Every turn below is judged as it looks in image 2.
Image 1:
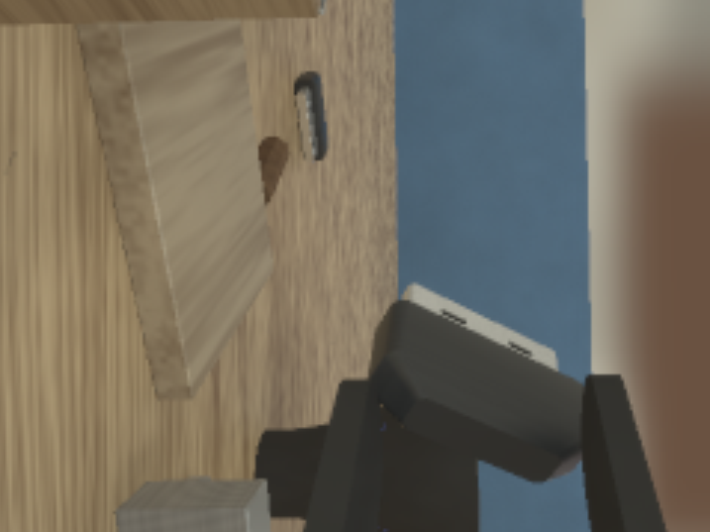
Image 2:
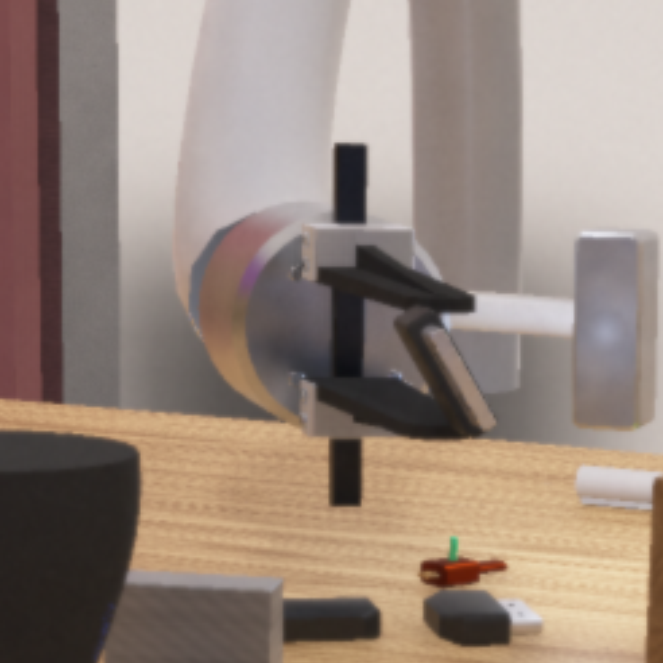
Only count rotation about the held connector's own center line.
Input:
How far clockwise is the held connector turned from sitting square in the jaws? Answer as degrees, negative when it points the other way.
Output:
-32
